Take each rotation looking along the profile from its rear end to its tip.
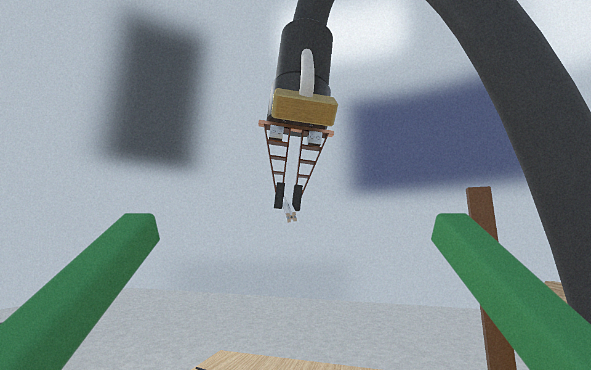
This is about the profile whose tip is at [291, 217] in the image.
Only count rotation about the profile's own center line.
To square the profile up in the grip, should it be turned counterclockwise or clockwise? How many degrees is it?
16 deg counterclockwise
